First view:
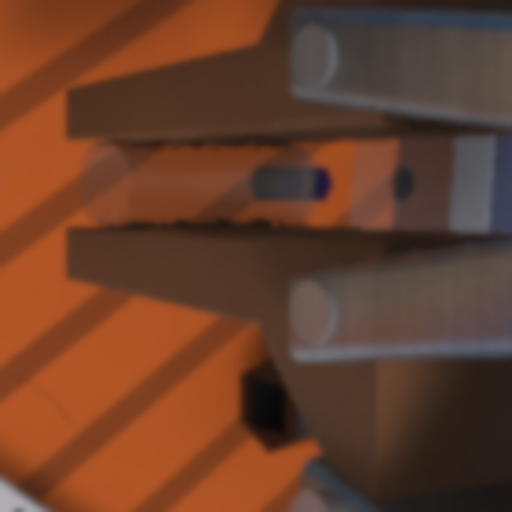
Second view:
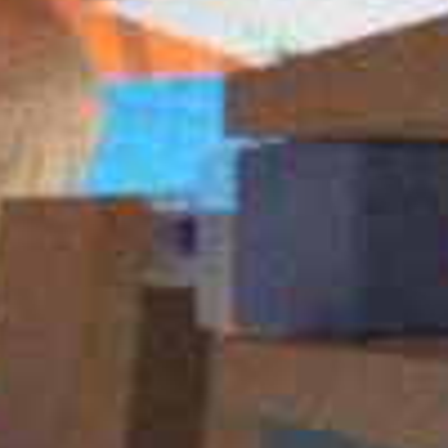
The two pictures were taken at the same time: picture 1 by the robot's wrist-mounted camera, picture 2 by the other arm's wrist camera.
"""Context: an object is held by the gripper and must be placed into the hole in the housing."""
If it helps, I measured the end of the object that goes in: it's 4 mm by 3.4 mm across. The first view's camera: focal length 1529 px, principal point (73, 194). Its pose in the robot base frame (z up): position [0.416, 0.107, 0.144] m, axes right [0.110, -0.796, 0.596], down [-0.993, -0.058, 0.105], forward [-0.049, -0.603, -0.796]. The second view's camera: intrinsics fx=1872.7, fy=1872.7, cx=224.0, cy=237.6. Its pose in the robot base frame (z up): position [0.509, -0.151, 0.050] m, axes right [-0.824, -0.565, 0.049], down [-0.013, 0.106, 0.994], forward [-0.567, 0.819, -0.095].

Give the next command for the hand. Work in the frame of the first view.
It's lined up and straight, so slide it straight in.
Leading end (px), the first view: (320, 183)
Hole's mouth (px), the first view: (400, 183)
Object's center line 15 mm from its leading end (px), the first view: (201, 184)
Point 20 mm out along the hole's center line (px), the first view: (249, 183)
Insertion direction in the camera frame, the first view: [0.86, -0.01, 0.51]
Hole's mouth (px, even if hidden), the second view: (271, 238)
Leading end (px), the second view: (208, 238)
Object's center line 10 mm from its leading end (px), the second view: (158, 238)
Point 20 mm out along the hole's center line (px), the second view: (162, 238)
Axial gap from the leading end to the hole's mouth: 10.9 mm
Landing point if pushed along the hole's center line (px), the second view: (270, 238)
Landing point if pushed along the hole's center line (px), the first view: (400, 183)
